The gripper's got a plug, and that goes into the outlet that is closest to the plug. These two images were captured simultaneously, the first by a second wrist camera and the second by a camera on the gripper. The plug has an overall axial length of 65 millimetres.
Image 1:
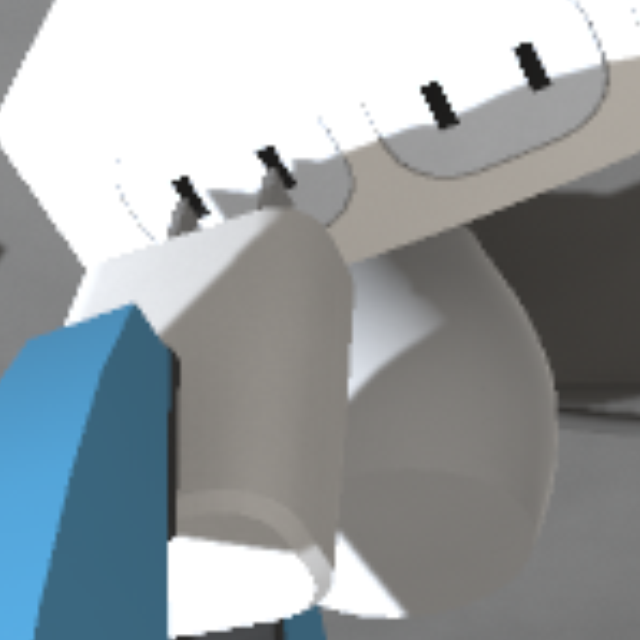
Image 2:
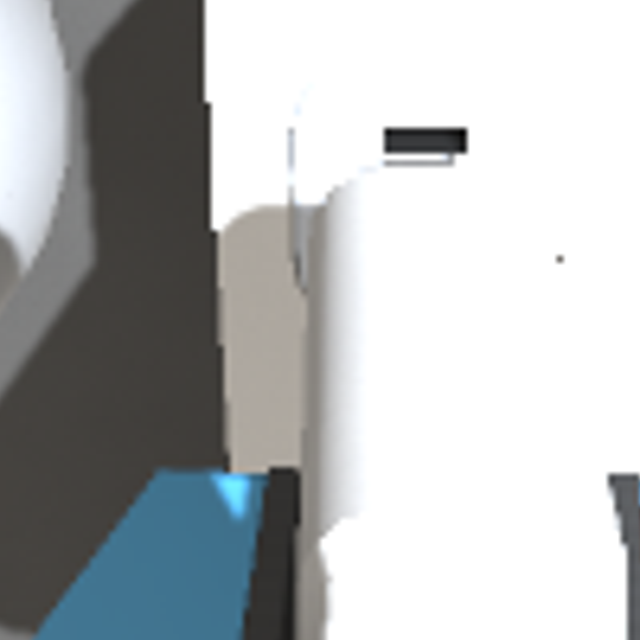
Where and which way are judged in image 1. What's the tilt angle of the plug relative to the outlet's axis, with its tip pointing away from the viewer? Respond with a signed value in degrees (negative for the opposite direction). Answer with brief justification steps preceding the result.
If it were straight, the plug would be seen about 38° from end-on
It's seen about 34° from end-on
Its rear end leans 38 - 34 = 4° toward the viewer, so its tip points away from the viewer
Answer: +4
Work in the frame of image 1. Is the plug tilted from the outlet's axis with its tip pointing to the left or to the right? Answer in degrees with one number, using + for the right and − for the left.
+1
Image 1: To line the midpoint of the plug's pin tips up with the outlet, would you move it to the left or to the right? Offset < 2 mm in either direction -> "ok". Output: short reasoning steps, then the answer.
Tip at (235, 202), outlet at (232, 183)
Gap along the axis ≈ 3.6 mm
Pushed straight in, it lands at (238, 186)
Its miss has a component of 5.6 px to the right
Scale that way ≈ 7.55 px/mm
Offset = 5.6 / 7.55 = 0.7 mm
Answer: ok
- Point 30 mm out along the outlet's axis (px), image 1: (203, 336)
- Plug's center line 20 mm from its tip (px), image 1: (215, 293)
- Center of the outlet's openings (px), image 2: (425, 203)
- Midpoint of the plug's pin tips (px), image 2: (416, 224)
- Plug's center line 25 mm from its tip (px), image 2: (429, 370)
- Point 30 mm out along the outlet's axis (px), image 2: (414, 369)
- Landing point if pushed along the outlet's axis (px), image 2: (417, 206)
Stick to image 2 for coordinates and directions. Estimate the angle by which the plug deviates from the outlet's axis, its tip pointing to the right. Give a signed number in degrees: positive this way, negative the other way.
-4
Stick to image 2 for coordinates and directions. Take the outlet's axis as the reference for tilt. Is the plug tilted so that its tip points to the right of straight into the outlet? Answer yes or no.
no
